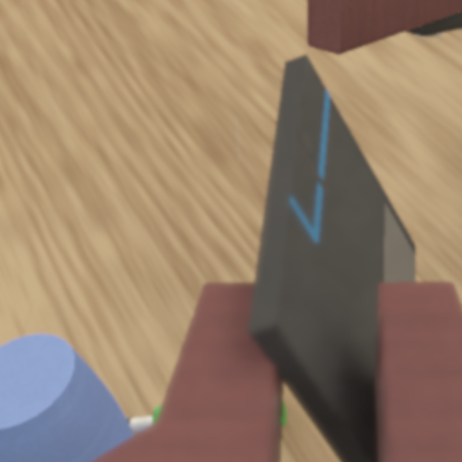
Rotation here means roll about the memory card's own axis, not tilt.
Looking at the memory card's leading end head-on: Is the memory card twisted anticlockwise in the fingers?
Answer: no
